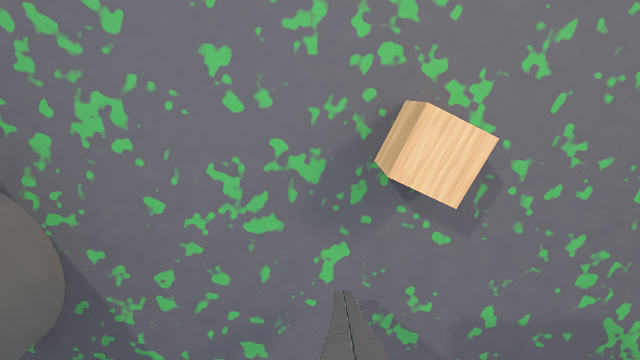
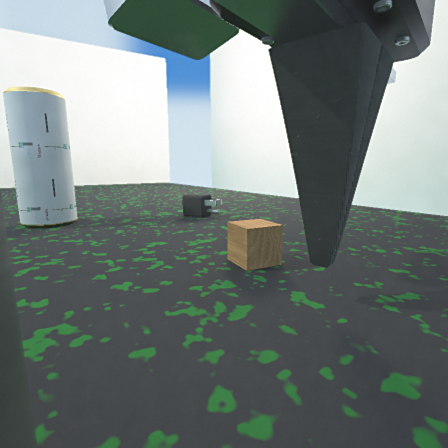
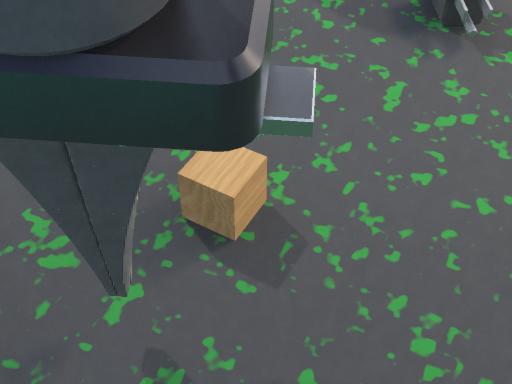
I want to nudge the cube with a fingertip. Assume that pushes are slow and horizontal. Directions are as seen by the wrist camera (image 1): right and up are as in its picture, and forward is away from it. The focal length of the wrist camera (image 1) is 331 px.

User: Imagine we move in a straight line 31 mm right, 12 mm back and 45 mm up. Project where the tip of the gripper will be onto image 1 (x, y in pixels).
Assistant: (435, 180)

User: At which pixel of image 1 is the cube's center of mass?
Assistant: (429, 150)

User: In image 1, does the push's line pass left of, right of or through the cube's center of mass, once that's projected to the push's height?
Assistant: Right of it

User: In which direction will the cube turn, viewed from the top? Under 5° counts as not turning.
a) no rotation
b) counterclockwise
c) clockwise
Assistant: b
